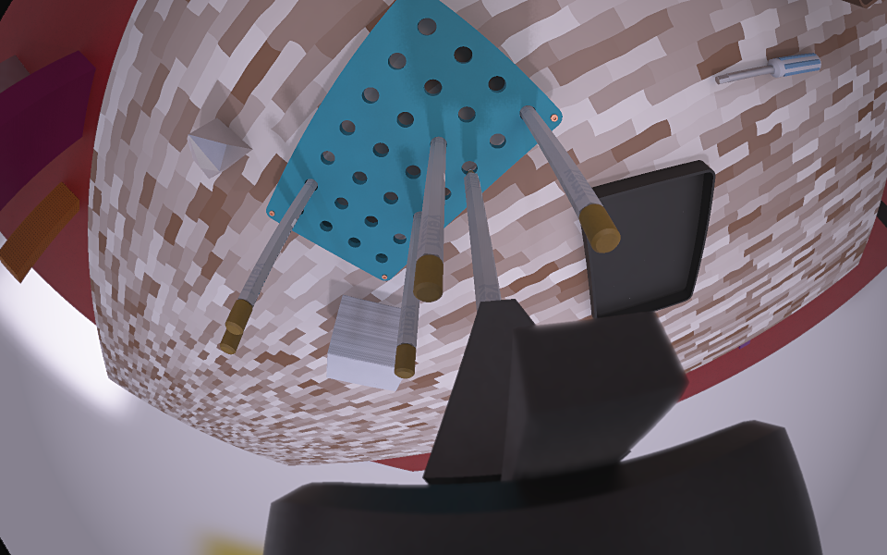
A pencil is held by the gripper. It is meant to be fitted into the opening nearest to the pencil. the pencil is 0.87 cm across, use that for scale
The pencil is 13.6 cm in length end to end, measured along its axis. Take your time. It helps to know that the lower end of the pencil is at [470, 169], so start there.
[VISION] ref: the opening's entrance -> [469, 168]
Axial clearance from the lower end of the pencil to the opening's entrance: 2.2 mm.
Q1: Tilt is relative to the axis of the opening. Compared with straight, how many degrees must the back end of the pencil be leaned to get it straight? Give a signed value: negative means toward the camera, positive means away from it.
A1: +4°

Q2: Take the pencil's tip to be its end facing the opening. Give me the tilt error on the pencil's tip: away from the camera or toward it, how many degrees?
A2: Away from the camera, 4°
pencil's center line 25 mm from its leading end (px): [473, 188]
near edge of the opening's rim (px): [468, 161]
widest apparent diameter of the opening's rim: 16 px
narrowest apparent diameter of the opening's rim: 14 px
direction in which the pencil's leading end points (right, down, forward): [-0.02, -0.67, 0.74]
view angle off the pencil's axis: 23°
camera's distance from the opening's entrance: 19.3 cm
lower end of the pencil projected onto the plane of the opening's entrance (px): [470, 168]
